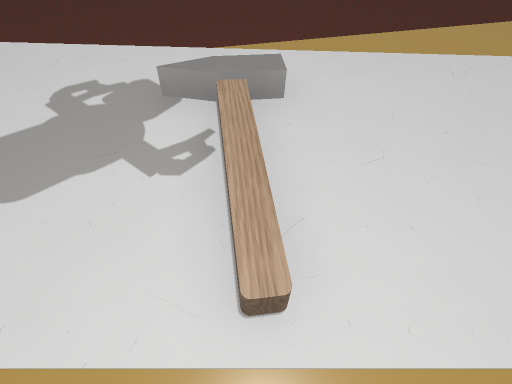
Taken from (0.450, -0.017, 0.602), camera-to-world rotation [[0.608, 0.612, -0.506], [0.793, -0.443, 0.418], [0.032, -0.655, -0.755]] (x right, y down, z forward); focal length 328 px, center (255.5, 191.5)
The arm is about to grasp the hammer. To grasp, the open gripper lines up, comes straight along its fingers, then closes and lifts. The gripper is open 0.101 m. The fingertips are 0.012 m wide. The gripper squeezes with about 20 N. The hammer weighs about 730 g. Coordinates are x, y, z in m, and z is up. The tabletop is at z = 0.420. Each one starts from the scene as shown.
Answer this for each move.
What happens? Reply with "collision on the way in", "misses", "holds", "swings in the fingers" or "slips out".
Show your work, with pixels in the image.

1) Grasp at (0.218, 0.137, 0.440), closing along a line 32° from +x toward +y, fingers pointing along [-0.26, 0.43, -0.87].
Open fingertips: (181, 68) and (281, 91)
Their height above the table: 0.020 m
Way in: a finger hits the hammer at (170, 63).
Answer: collision on the way in

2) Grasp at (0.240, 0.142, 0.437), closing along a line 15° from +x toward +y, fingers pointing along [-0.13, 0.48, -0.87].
Open fingertips: (207, 73) and (295, 113)
Their height above the table: 0.017 m
Way in: a finger hits the hammer at (195, 65).
Answer: collision on the way in
